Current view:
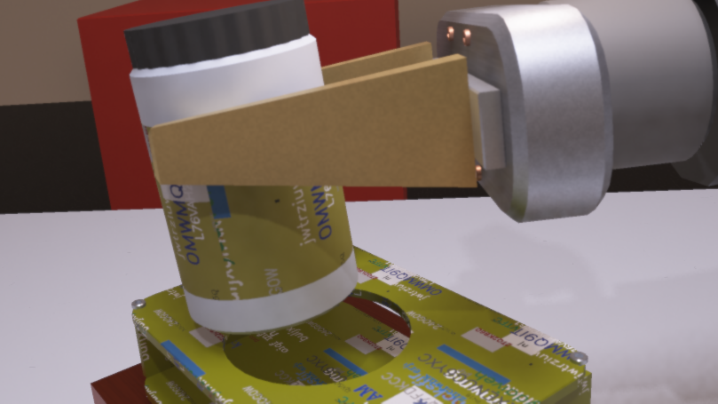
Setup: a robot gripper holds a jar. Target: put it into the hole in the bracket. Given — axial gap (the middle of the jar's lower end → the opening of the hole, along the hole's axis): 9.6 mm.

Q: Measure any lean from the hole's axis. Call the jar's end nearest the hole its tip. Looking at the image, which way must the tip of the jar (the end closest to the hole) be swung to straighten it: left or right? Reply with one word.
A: left
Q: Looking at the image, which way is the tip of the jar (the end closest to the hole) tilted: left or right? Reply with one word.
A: right
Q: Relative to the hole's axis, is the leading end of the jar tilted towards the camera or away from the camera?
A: towards
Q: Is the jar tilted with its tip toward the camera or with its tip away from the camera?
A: It's tilted 3° with its tip toward the camera.
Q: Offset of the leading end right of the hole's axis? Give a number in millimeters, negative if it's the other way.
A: -14
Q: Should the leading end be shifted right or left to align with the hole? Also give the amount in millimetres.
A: right, 14 mm
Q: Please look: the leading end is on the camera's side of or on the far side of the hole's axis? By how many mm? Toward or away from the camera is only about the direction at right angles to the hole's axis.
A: far side, 12 mm
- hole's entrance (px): (316, 330)
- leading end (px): (274, 294)
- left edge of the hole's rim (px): (222, 341)
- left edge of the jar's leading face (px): (196, 309)
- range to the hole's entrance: 26.6 cm
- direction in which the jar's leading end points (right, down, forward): [0.18, 0.95, 0.27]
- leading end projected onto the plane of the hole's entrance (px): (277, 317)
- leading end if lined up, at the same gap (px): (314, 306)
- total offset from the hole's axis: 18 mm
